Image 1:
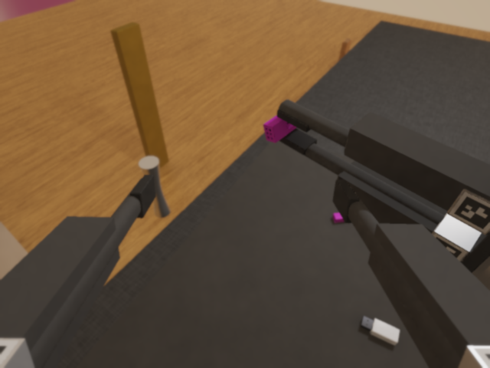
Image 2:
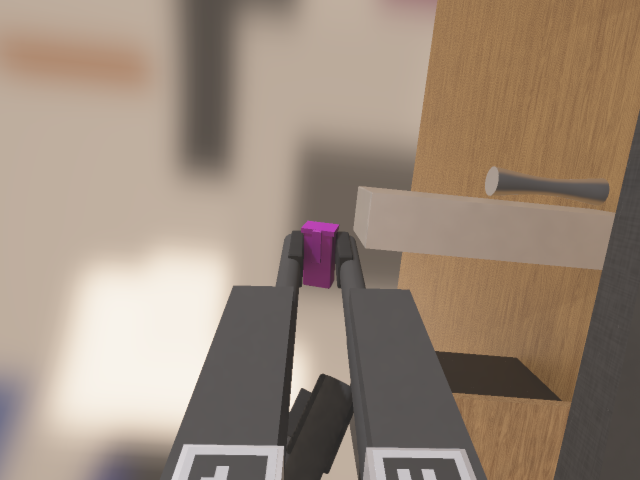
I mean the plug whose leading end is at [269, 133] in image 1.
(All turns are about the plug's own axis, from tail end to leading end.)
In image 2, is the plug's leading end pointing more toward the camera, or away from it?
away
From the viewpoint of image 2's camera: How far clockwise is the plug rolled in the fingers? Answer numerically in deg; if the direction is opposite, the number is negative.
+16
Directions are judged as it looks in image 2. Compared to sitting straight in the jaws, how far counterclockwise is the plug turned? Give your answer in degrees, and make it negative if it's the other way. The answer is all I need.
-16
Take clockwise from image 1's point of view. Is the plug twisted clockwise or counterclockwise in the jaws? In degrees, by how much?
counterclockwise, 16°
